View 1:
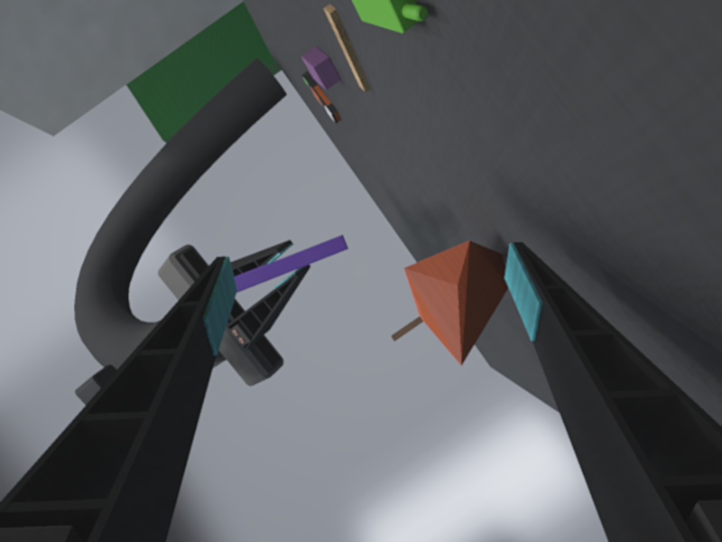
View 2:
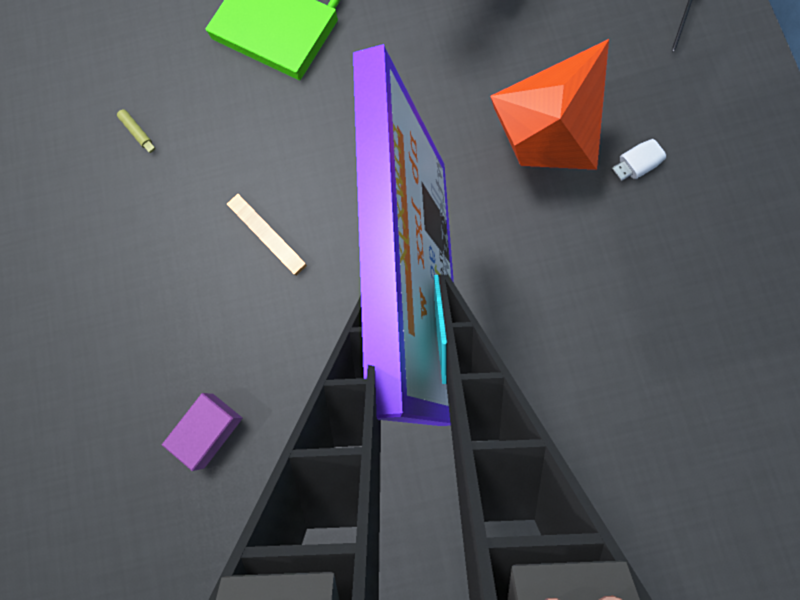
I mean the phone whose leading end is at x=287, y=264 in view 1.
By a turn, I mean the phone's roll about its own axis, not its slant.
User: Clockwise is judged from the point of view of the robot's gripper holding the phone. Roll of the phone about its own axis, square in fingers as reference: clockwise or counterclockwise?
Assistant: Counterclockwise

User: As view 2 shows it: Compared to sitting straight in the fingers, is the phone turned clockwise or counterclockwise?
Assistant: Counterclockwise
